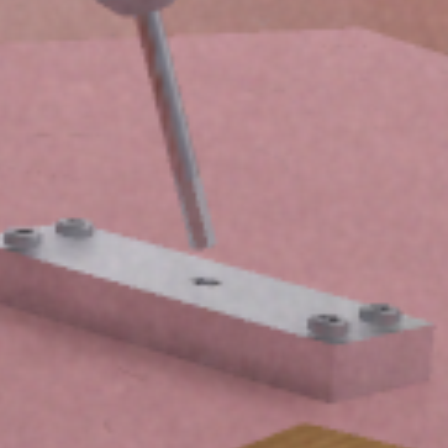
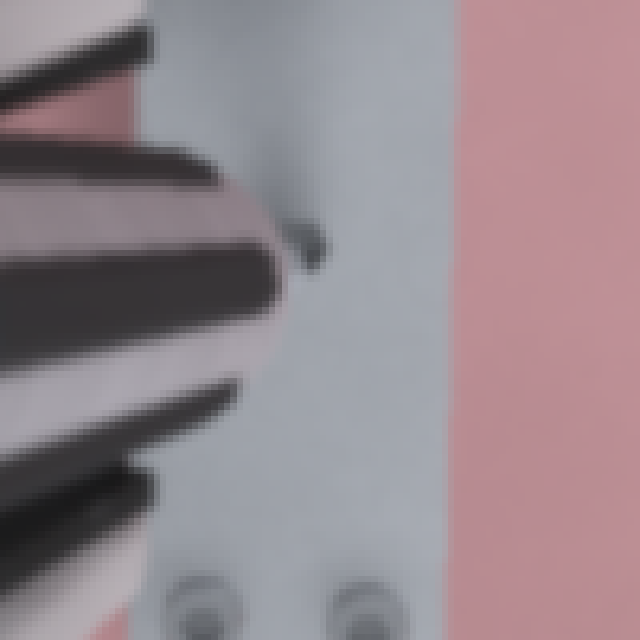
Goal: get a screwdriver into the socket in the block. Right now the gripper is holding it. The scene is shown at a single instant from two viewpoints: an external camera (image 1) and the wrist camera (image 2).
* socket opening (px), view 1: (205, 282)
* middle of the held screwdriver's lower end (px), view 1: (204, 247)
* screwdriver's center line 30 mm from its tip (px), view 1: (154, 44)
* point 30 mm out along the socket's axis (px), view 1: (221, 77)
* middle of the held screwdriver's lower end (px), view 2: (281, 270)
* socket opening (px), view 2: (299, 246)
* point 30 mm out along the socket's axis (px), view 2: (279, 409)
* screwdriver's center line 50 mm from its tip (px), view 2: (119, 293)
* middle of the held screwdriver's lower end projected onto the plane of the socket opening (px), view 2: (284, 246)
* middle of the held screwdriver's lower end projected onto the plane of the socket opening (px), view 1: (201, 283)

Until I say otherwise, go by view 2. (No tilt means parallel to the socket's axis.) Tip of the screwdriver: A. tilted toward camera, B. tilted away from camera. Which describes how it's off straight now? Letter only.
B

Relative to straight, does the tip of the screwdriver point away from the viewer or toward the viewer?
away

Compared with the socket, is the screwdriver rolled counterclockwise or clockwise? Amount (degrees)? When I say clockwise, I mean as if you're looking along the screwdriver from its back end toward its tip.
Hard to tell from this view: somewhere between 19 degrees clockwise and 9 degrees counterclockwise. A closer look or another angle would help.

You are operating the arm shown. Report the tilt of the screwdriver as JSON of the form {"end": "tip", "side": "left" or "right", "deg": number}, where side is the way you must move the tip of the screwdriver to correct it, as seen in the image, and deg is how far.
{"end": "tip", "side": "left", "deg": 9}

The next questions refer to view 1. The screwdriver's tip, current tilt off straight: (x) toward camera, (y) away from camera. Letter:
x
